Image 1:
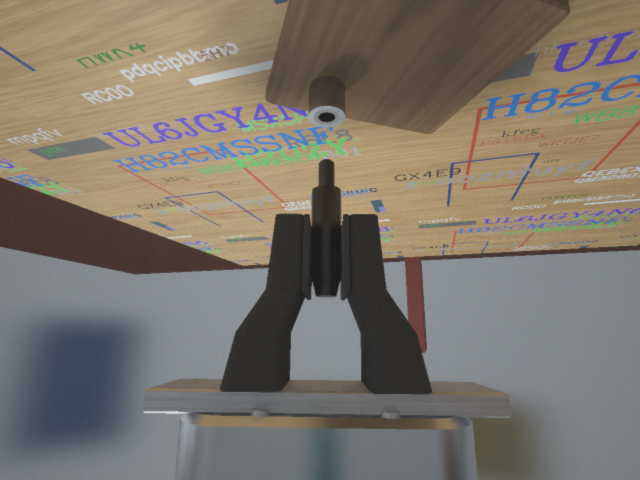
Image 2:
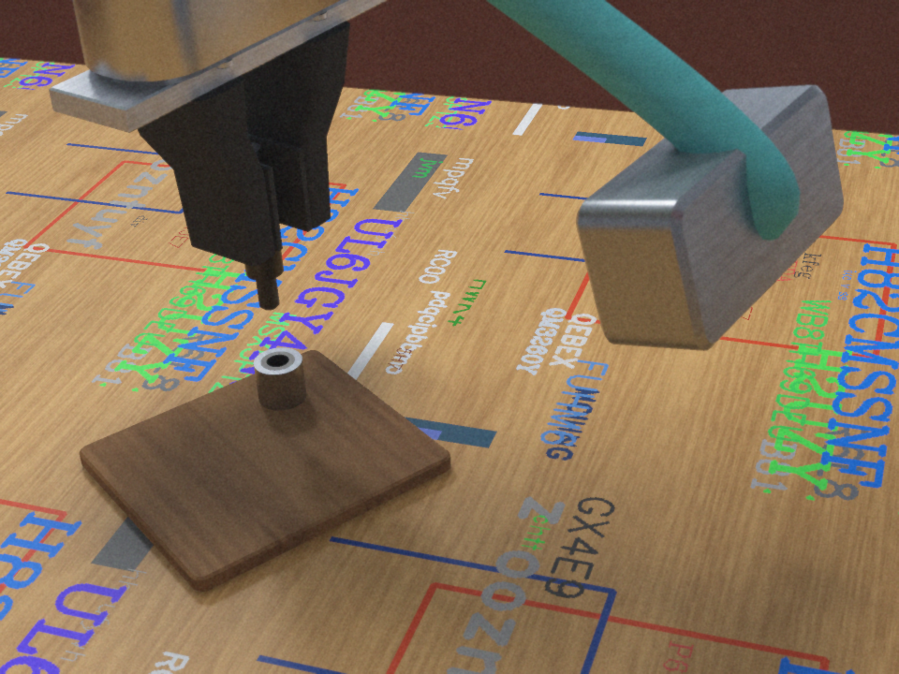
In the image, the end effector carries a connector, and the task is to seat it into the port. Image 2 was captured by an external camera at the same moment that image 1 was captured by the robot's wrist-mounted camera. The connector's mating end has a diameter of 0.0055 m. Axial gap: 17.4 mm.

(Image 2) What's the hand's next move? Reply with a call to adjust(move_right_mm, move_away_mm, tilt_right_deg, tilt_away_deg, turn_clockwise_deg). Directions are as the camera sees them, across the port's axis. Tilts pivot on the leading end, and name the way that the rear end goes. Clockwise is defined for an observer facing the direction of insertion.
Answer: adjust(0.1, -0.1, 0, 0, 0)
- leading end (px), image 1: (326, 161)
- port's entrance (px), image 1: (326, 117)
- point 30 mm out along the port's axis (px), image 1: (326, 195)
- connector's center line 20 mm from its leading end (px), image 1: (326, 215)
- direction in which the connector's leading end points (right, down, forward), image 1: [0.01, -0.97, 0.25]
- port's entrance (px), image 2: (277, 360)
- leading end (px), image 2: (269, 306)
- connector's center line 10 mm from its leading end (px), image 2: (265, 274)
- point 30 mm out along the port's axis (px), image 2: (264, 266)
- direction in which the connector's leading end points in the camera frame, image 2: [0.05, 0.84, 0.54]
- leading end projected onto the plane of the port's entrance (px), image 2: (277, 360)
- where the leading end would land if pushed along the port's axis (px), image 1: (326, 117)
